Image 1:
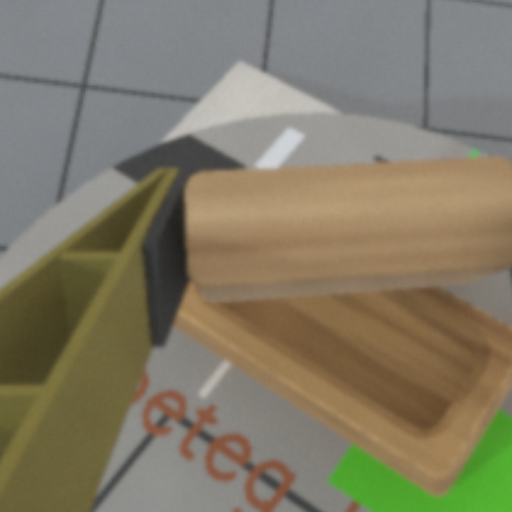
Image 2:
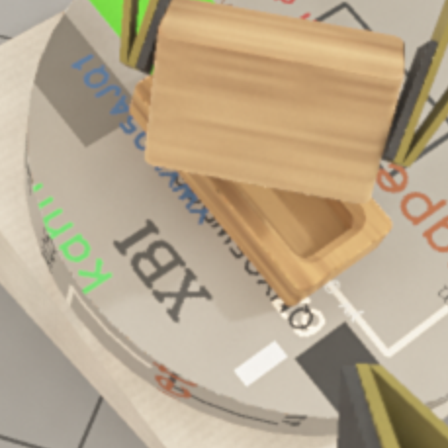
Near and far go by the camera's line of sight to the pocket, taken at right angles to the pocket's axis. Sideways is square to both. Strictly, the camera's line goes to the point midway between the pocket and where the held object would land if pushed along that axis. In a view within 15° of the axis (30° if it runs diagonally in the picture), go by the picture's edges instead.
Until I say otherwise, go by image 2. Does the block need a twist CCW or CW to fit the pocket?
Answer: It needs a 39° twist CW.
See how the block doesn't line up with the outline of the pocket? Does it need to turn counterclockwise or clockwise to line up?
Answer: clockwise
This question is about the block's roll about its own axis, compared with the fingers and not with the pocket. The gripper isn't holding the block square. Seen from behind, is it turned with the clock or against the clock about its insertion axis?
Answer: It's turned against the clock.
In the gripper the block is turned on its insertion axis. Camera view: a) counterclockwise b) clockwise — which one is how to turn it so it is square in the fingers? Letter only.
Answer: b
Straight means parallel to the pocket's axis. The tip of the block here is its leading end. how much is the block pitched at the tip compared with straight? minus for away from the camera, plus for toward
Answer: +22°
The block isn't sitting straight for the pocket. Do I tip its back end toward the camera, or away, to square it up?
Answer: Toward
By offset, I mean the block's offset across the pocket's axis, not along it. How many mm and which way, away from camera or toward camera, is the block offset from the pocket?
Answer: 7.9 mm toward the camera.
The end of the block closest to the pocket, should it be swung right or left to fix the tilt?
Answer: It should be swung left.
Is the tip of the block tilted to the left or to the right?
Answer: The tip is tilted to the right.
